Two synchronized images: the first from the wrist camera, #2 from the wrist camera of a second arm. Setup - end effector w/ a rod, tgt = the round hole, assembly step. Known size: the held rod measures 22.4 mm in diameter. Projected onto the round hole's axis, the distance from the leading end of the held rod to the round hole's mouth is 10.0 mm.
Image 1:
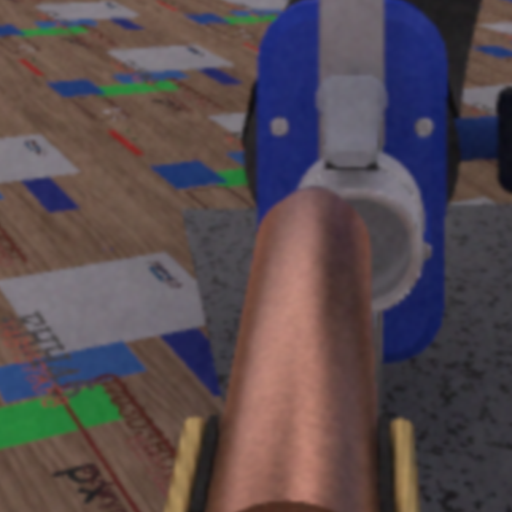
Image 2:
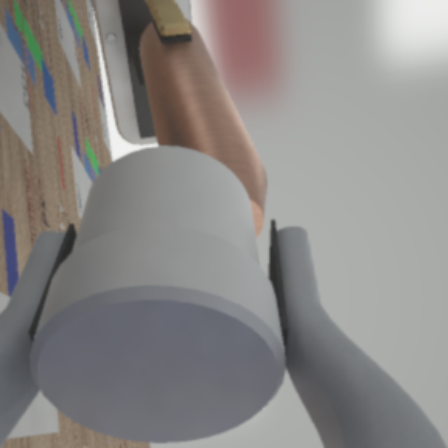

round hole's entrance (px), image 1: [358, 252]
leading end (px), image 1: [315, 217]
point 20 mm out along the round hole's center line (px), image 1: [358, 283]
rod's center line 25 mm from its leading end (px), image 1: [310, 273]
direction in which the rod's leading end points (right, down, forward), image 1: [0.02, -0.27, 0.96]
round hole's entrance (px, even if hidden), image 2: [170, 220]
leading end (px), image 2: [229, 225]
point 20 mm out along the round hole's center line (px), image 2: [173, 162]
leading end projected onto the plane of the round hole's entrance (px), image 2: [232, 257]
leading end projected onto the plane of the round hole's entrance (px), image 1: [316, 204]
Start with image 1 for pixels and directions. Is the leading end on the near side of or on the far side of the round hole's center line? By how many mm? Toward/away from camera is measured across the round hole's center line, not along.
near side, 10.3 mm
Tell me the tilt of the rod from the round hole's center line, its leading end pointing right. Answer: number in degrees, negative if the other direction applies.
-0.5
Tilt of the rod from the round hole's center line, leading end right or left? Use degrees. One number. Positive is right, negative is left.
-0.5
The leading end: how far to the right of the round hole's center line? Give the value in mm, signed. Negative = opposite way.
-9.5
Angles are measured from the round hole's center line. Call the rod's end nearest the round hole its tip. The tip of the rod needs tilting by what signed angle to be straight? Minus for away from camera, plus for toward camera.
-8.3°
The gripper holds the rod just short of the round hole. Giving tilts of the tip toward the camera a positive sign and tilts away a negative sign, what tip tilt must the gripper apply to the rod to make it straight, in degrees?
-8.3°
